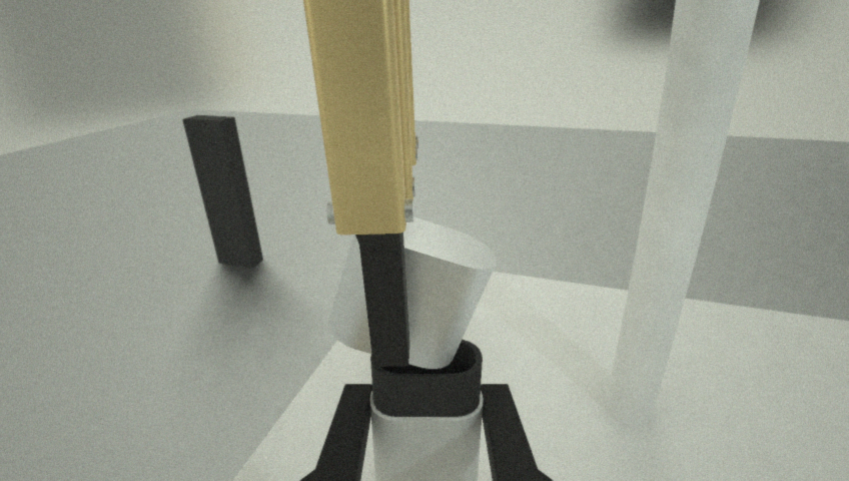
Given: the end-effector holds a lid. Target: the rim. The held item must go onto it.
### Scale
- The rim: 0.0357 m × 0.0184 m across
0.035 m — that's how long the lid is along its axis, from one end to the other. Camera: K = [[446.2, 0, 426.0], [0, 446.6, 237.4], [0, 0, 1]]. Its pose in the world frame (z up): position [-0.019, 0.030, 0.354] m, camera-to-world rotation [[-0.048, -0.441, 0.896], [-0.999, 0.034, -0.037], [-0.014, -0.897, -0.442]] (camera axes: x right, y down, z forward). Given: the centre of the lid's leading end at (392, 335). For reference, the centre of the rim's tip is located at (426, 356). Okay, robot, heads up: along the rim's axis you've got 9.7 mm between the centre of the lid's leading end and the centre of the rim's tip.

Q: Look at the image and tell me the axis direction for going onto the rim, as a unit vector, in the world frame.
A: [-0.04, 0.02, -1.00]
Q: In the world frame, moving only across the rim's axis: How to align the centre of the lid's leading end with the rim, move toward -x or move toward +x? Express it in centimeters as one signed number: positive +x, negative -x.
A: +0.16
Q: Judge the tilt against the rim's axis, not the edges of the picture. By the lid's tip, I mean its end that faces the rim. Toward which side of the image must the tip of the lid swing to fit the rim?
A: Right
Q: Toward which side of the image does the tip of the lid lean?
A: Left
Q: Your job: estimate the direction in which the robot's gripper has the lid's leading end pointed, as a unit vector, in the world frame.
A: [-0.02, 0.34, -0.94]
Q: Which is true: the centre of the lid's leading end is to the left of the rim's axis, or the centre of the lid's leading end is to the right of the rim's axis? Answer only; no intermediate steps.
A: Left
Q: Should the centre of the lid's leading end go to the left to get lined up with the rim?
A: No
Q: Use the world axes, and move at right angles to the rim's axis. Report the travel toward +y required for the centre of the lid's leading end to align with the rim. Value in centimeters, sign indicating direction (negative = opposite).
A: -1.06
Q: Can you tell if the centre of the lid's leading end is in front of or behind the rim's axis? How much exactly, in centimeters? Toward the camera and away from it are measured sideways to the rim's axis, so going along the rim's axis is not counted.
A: In front, 0.16 cm
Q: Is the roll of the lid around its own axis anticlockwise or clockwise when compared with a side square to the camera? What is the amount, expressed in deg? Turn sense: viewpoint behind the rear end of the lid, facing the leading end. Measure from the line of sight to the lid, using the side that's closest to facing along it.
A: Anticlockwise, 9 deg
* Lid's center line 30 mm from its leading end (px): (423, 252)
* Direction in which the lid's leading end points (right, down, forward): [-0.32, 0.86, 0.39]
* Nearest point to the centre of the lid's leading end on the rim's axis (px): (426, 331)
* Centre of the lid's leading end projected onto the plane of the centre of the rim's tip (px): (393, 360)
